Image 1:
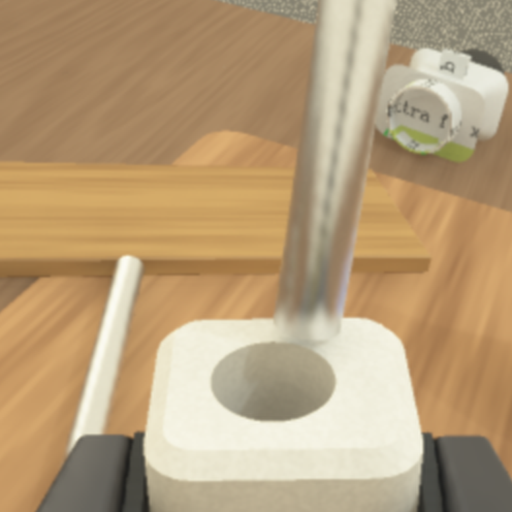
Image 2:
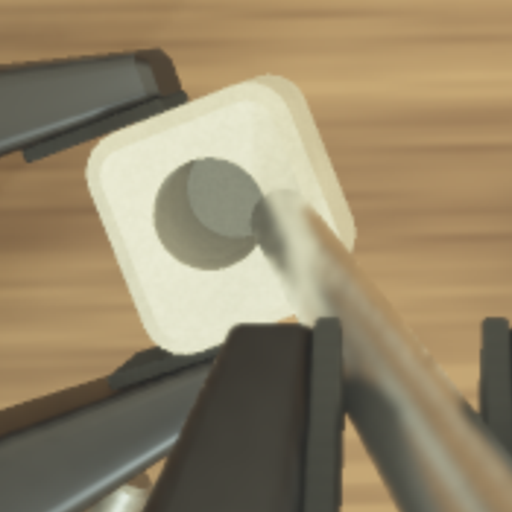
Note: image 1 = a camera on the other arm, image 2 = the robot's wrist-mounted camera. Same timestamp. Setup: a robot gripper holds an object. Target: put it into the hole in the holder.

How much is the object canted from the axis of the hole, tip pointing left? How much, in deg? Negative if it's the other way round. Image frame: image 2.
12
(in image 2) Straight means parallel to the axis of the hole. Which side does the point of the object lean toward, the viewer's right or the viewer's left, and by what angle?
The viewer's left, 12°
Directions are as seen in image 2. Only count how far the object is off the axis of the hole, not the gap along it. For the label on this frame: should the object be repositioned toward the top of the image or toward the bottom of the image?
Top
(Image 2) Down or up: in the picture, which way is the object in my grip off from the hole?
down
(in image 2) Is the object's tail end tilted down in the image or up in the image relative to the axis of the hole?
Down
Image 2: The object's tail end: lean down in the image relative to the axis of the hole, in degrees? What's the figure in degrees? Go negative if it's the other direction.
4
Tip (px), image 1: [306, 324]
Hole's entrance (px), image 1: [273, 379]
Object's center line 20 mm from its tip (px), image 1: [330, 173]
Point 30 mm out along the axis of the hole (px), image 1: [270, 151]
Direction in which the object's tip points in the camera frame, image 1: [-0.13, 0.93, 0.35]
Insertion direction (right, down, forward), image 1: [0.01, 0.86, 0.51]
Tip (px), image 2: [283, 221]
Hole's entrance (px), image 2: [209, 214]
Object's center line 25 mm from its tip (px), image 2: [311, 264]
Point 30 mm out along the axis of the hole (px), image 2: [172, 249]
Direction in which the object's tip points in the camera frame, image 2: [-0.20, -0.06, 0.98]
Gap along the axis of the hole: 0.16 cm
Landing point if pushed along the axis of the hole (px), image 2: [284, 219]
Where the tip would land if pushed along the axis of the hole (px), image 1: [306, 334]
